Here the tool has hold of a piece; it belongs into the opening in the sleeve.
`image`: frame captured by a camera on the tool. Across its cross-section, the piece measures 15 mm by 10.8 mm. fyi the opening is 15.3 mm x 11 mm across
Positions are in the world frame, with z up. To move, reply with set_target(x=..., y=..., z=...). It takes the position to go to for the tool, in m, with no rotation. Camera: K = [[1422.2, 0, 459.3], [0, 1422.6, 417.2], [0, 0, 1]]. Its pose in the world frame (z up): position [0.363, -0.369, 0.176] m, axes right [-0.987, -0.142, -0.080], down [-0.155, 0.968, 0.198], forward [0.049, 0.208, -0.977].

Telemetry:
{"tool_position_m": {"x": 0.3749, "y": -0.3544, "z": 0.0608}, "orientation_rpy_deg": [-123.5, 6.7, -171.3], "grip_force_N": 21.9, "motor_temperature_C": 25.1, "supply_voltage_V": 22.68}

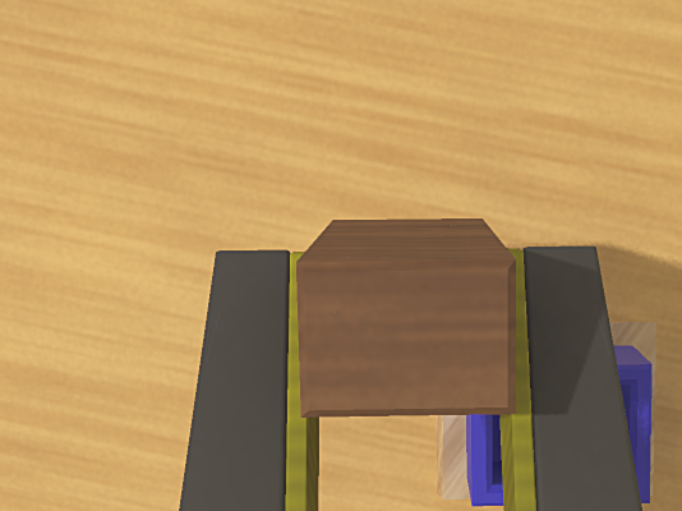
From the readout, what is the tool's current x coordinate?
0.3749 m
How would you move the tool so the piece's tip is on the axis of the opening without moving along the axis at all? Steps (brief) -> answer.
Now at {"x": 0.3749, "y": -0.3544, "z": 0.0608}
Move by {"x": -0.0192, "y": 0.0164, "z": -0.0019}
x: 0.3749 - 0.0192 = 0.3557
y: -0.3544 + 0.0164 = -0.3380
z: 0.0608 - 0.0019 = 0.0589
Answer: set_target(x=0.3557, y=-0.3380, z=0.0589)
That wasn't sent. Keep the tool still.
set_target(x=0.3749, y=-0.3544, z=0.0608)
